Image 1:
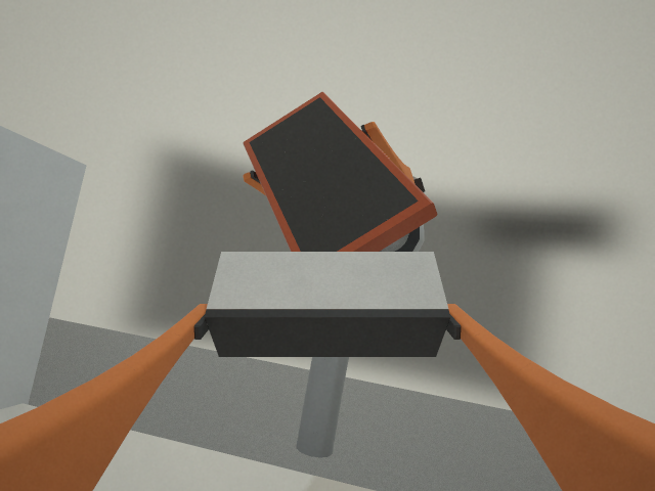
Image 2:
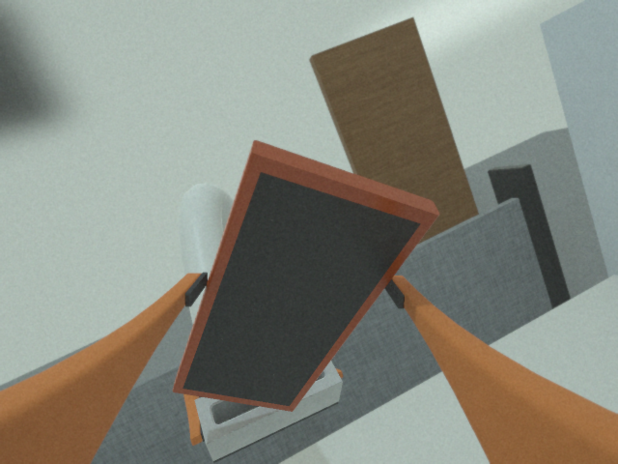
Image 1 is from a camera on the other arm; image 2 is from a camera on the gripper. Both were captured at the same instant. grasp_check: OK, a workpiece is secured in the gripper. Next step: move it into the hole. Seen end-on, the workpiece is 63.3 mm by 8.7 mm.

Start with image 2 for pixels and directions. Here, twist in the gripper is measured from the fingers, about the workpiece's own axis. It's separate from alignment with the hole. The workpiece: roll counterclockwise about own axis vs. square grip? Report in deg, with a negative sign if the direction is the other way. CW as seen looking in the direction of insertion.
1
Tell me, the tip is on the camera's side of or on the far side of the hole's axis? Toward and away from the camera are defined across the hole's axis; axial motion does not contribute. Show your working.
Image 2: tip at [236, 394], hole at [270, 390]
Image 1: tip at [371, 248], hole at [327, 272]
Let g be the gap along the axis, d the offset away from image 2's camera, and s the offset to the right in image 2
s ≈ -18.1 mm
In image 2 it looks 0.3 mm out along the axis: 0.42 g + 0.91 d + 0.08 s = 0.3
In image 1 it looks 10.3 mm out along the axis: 0.75 g + 0.65 d - 0.13 s = 10.3
Solving: g = 14.9 mm, d = -4.9 mm
So: Camera's side
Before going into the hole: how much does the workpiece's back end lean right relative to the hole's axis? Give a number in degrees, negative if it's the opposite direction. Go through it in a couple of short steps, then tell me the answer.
Tip at [236, 394]
50 mm back along its center line: [265, 339]
If it were straight, that would be at [225, 342]
The difference has a component of 40.9 px right
At about 2.35 px/mm, that's 40.9 / 2.35 = 17.4 mm
Its back end leans asin(17.4 / 50) = 20° that way, so its tip points left
So: 20
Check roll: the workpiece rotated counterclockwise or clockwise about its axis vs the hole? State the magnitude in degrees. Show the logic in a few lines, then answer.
Across its tip, its midline runs from [174, 383] to [293, 404]
Matched to the hole, that would run from [173, 411] to [289, 380]
So it's rolled about 25° clockwise
So: Clockwise, 25°
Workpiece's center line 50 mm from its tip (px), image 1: [330, 188]
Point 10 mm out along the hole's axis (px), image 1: [327, 254]
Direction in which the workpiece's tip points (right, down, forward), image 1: [0.34, 0.61, -0.72]
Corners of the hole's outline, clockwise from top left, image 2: [210, 406], [318, 359], [326, 375], [215, 425]
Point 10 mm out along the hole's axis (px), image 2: [269, 382]
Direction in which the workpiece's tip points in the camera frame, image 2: [-0.37, 0.73, 0.57]
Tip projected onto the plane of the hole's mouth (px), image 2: [238, 406]
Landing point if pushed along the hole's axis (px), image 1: [374, 274]
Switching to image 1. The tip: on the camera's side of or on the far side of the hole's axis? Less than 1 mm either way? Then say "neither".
Far side
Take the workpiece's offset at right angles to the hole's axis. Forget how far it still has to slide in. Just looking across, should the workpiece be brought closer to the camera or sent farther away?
closer
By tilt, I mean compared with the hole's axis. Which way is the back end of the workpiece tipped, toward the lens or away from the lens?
Away from the lens
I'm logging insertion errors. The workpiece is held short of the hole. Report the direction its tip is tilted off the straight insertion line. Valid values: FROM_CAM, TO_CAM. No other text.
TO_CAM
